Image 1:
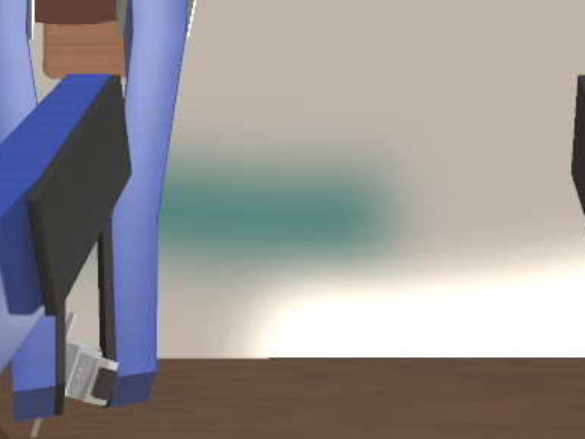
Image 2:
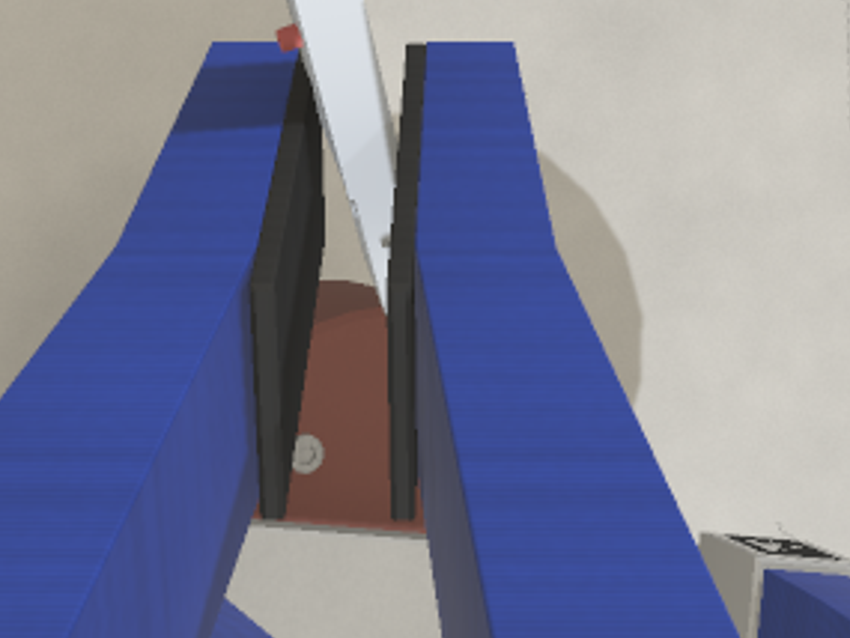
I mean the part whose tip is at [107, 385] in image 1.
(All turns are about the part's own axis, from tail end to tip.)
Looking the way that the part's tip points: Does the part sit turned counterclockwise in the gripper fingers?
yes
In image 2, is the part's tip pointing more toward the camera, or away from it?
away
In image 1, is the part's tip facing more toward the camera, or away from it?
toward
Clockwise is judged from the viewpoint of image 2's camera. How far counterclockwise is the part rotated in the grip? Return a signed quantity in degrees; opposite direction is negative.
+19.5
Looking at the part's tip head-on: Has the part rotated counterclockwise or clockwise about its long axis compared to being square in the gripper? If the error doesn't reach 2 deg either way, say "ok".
clockwise
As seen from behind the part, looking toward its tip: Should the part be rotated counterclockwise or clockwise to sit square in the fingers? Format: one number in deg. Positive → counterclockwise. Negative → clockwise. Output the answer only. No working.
-19.5
